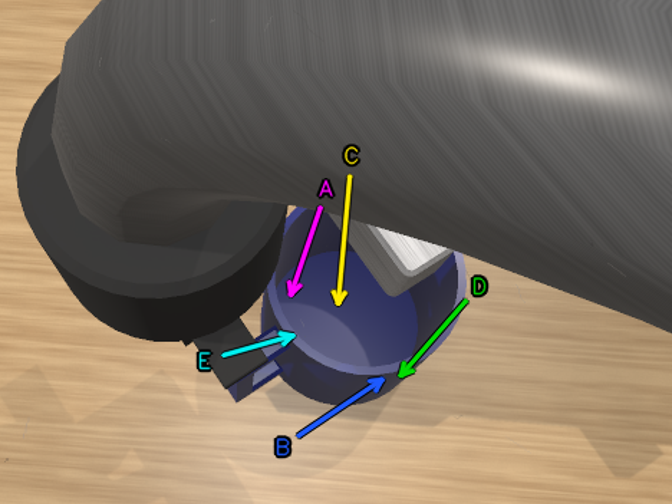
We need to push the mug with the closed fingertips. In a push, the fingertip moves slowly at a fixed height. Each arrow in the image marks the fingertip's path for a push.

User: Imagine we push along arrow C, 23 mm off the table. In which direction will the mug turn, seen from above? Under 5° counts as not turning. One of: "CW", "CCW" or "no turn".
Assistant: no turn
